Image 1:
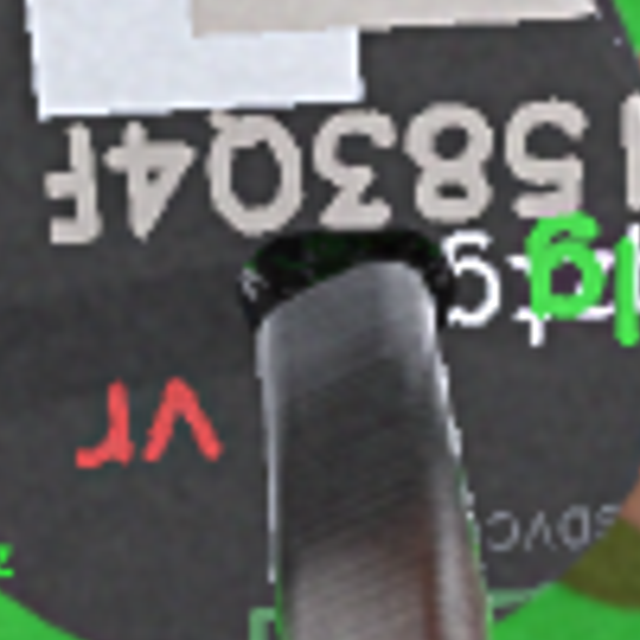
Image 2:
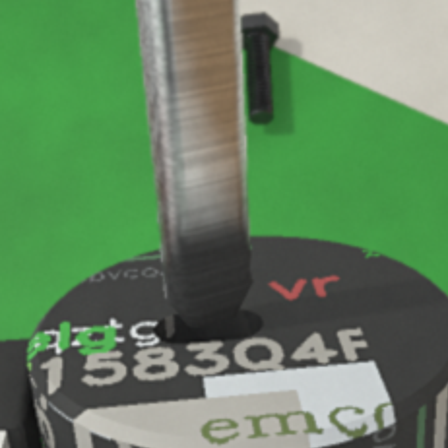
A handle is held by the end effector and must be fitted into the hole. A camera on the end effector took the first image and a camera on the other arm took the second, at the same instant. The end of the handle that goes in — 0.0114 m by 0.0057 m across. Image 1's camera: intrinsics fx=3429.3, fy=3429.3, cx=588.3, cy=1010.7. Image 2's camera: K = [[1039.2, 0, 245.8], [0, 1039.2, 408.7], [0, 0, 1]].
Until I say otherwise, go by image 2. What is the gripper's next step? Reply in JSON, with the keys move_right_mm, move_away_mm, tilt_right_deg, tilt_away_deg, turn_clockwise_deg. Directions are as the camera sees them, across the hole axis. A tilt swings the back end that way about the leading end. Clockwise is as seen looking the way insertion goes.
{"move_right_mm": -0.5, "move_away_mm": -0.3, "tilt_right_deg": 0, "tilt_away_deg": 0, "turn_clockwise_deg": 22}
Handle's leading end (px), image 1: (342, 302)
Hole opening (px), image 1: (348, 292)
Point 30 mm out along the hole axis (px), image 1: (372, 470)
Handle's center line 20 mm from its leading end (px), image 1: (356, 417)
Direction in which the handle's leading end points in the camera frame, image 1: [-0.10, -0.51, 0.85]
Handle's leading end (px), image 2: (211, 317)
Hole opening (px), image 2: (208, 326)
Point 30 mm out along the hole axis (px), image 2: (190, 84)
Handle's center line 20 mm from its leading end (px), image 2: (200, 161)
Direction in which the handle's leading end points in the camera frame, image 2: [0.05, 0.84, 0.55]
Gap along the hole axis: 1.1 mm
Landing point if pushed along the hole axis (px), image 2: (211, 324)
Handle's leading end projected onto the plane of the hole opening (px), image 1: (341, 296)
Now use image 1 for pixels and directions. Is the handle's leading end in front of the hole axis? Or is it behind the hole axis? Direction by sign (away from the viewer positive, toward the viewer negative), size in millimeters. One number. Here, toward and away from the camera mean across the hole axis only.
0.2
